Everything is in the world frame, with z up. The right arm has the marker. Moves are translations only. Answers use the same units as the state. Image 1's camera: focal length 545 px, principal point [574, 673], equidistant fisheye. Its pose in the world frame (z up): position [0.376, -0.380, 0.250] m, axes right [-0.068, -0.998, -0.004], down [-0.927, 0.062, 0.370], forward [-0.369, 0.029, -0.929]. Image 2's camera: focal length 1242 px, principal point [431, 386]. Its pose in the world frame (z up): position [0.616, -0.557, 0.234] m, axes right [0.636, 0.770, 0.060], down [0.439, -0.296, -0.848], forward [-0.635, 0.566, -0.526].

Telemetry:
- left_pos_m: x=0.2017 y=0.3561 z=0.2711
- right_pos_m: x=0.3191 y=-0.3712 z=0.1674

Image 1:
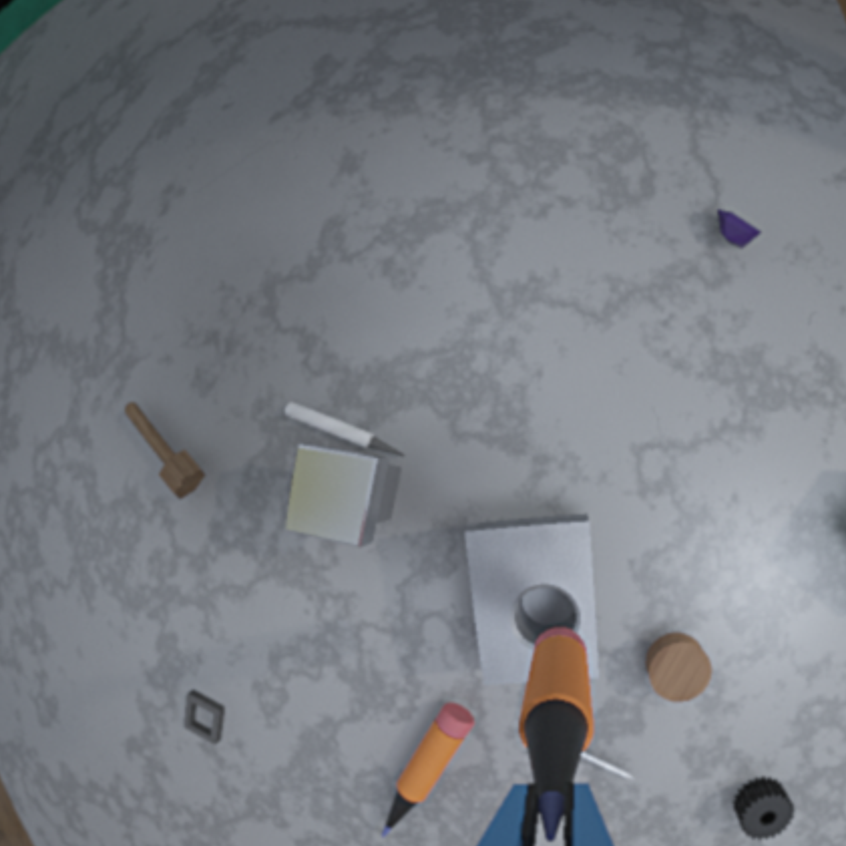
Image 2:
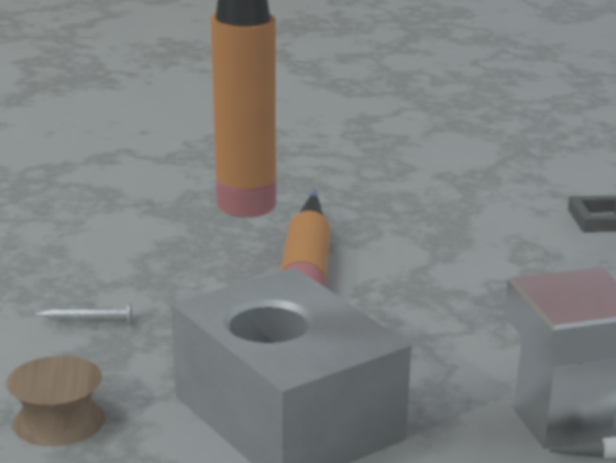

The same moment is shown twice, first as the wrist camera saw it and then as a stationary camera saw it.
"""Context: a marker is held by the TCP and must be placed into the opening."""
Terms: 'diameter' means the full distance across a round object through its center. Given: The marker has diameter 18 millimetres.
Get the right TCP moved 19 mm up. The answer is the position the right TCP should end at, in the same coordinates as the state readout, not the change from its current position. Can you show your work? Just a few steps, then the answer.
Now at x=0.3191 y=-0.3712 z=0.1674
Move by x=0.0000 y=0.0000 z=0.0190
x: 0.3191 + 0.0000 = 0.3191
y: -0.3712 + 0.0000 = -0.3712
z: 0.1674 + 0.0190 = 0.1864
=> x=0.3191 y=-0.3712 z=0.1864

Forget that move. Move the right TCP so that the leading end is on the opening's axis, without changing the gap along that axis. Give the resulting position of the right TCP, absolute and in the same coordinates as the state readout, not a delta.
x=0.3195 y=-0.3639 z=0.1674
